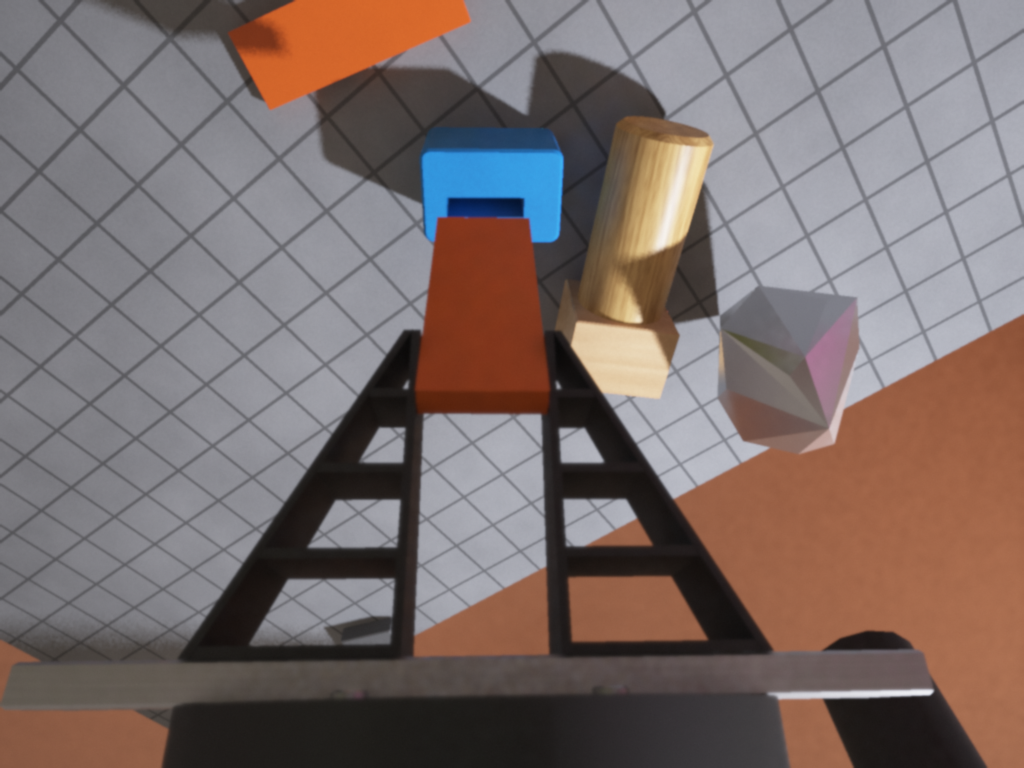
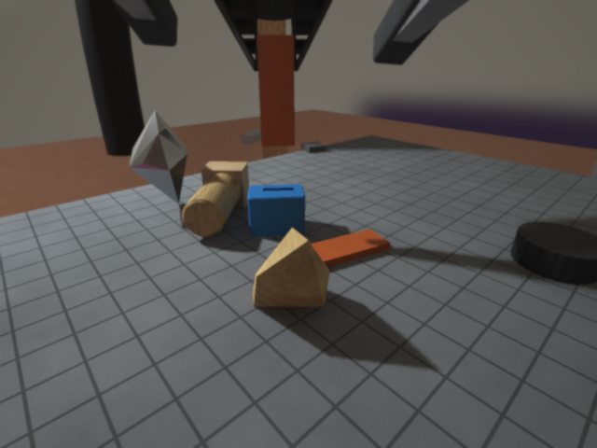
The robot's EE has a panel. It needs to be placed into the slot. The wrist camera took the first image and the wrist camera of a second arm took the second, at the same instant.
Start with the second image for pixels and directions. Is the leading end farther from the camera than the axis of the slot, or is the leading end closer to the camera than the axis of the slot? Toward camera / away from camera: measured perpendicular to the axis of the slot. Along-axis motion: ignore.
Closer
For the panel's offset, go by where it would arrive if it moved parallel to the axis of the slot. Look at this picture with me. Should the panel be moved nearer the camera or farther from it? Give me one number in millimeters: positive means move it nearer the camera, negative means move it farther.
-5.4 mm
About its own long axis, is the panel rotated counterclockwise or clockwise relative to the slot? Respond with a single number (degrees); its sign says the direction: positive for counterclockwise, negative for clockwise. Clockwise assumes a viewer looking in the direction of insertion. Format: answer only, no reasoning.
-1
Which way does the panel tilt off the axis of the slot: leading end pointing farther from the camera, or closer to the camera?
Closer
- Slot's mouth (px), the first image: (485, 207)
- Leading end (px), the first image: (483, 227)
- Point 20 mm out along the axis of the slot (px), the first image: (485, 229)
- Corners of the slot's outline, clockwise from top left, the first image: (446, 197), (524, 197), (523, 217), (446, 217)
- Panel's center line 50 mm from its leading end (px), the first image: (483, 344)
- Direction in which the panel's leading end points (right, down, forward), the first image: [-0.03, -0.63, 0.77]
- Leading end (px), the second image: (278, 145)
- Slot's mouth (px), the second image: (278, 189)
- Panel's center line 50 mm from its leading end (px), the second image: (276, 66)
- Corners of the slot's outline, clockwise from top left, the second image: (263, 188), (293, 187), (294, 190), (263, 191)
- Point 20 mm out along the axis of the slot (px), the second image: (277, 163)
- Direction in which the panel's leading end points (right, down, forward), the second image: [0.01, 0.94, 0.33]
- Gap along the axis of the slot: 33.9 mm
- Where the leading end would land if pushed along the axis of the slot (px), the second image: (279, 191)
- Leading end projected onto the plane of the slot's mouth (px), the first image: (483, 189)
